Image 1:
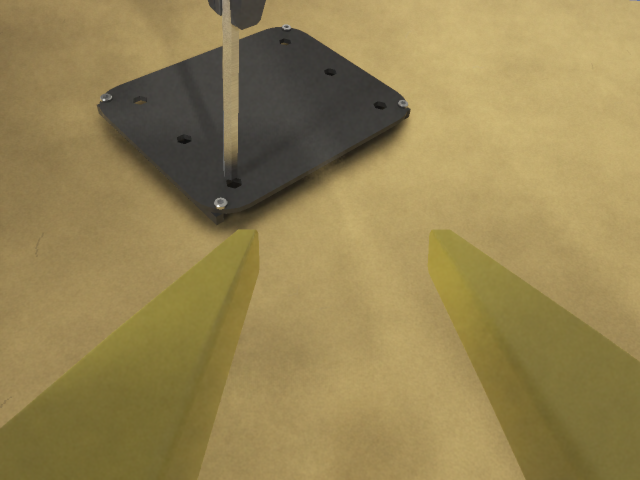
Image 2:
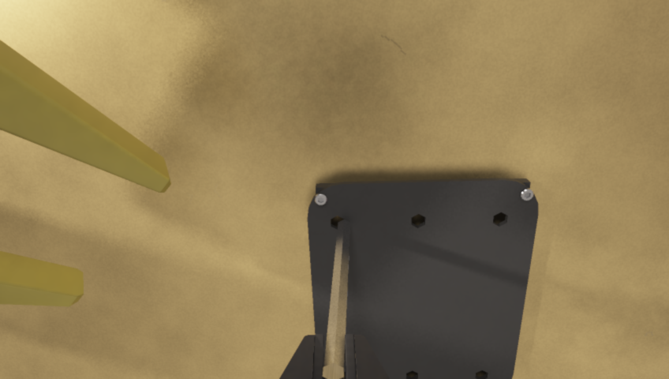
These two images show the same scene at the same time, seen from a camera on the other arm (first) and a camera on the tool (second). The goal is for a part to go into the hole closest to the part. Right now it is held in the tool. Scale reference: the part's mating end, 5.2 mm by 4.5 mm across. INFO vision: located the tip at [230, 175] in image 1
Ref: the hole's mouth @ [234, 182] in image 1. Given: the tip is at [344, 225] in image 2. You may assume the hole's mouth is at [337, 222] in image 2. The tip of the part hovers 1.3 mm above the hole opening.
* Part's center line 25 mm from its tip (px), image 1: [230, 118]
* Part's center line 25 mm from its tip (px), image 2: [341, 262]
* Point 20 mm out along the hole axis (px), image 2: [336, 250]
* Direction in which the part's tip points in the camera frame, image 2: [0.05, -0.40, 0.92]
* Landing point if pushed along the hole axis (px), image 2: [344, 223]
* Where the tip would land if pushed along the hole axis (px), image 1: [230, 178]

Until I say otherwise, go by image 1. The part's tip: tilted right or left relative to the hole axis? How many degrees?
Left, 2°

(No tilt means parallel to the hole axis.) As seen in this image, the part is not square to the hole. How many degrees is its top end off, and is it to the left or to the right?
2 degrees, to the right

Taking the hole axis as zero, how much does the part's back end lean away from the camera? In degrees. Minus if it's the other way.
-1

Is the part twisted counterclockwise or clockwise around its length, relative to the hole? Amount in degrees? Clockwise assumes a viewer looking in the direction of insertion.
Clockwise, 2°

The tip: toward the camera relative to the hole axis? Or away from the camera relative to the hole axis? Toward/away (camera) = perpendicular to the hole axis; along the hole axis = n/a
Away

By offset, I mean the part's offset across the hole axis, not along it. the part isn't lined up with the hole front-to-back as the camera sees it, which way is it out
back, away from the camera

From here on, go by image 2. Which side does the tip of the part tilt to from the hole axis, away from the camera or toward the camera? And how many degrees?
Toward, 1°

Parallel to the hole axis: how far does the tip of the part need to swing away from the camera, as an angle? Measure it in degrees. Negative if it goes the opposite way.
1
